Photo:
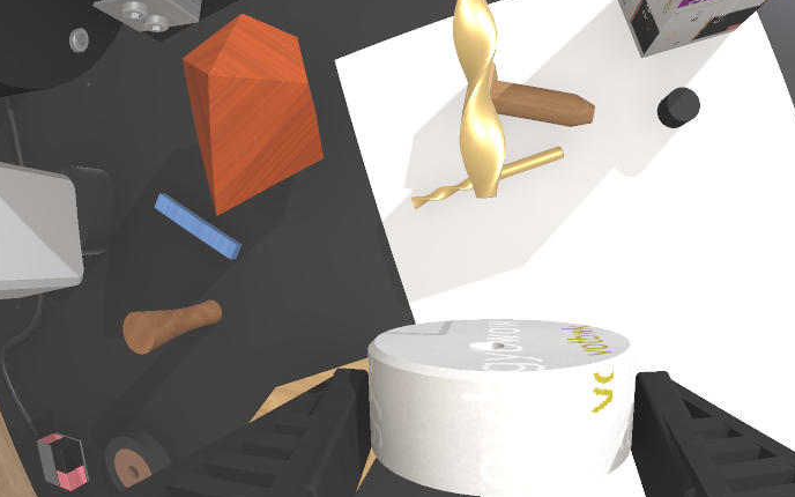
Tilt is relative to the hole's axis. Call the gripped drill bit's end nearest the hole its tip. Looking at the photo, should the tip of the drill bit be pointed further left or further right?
It should be pointed further left.
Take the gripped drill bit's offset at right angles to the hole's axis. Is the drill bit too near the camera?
Yes
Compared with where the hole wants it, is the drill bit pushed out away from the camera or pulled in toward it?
Pulled in
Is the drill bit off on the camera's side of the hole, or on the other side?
the camera's side
